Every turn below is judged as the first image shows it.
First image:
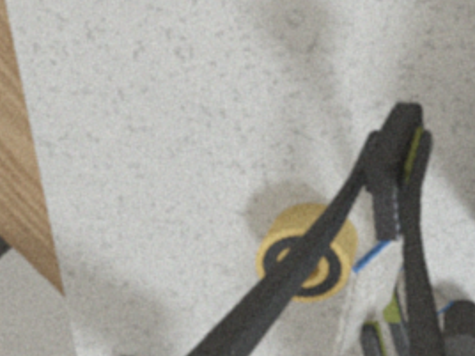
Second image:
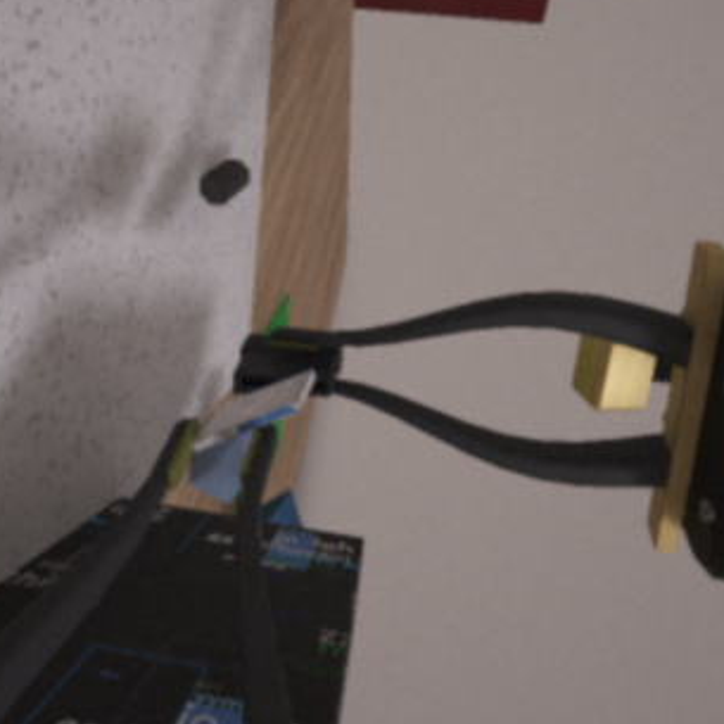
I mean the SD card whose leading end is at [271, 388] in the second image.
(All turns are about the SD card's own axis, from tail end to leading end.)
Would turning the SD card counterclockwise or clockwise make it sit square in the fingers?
counterclockwise
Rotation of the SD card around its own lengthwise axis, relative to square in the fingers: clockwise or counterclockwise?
clockwise
